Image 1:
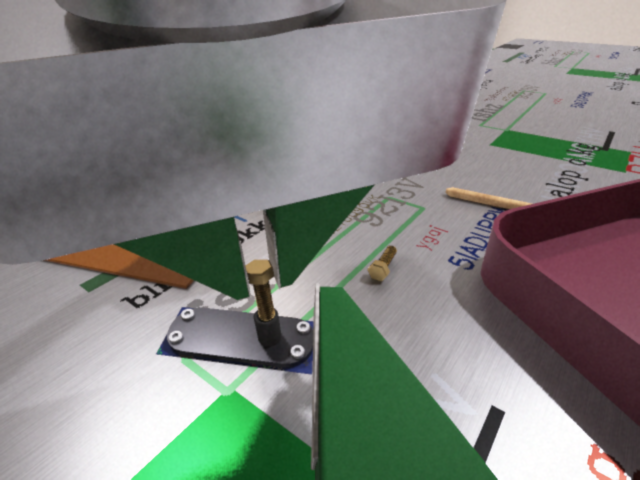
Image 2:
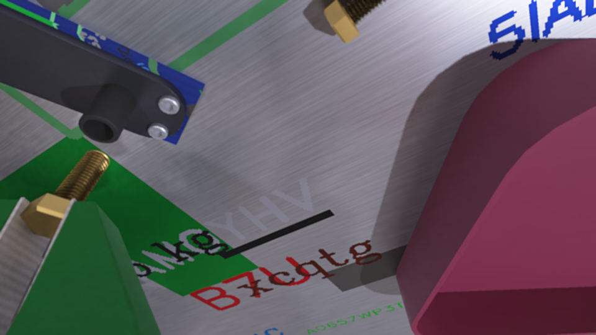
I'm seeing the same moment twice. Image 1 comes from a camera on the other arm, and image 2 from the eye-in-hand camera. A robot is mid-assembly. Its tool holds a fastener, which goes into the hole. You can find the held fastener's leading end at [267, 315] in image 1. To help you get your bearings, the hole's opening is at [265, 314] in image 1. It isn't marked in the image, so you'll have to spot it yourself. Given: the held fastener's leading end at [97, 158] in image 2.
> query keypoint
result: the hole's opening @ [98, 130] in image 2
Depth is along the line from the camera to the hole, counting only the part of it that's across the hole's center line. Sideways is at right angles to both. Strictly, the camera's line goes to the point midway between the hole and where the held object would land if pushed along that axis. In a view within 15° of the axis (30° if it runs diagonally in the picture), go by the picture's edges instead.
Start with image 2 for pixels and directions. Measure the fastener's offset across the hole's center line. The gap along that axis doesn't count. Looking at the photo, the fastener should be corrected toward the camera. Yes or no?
Yes
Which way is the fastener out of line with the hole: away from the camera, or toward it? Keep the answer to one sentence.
It is out of line away from the camera.
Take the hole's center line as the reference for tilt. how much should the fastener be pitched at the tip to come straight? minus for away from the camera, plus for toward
+6.8°
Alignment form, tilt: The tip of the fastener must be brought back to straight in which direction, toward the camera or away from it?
The tip must be brought back 6.8° toward the camera.
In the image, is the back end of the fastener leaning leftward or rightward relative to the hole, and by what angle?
Leftward, 5.0°
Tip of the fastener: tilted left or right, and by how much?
Right by 5.0°
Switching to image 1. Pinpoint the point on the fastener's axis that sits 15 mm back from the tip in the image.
[261, 283]
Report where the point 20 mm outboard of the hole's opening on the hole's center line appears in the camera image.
[259, 278]
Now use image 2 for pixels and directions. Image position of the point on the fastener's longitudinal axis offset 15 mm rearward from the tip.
[67, 200]
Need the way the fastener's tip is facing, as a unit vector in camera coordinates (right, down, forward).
[-0.01, -0.63, 0.77]
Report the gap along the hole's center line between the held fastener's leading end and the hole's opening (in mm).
5.2
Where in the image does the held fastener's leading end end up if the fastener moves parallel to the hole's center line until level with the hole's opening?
[105, 144]
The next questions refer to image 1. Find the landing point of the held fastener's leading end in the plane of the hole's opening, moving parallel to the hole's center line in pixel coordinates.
[268, 324]
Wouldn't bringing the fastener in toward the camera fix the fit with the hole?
No
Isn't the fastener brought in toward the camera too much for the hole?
Yes
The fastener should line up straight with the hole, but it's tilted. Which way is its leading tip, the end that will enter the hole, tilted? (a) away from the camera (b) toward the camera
b
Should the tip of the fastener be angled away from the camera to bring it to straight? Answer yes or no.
yes
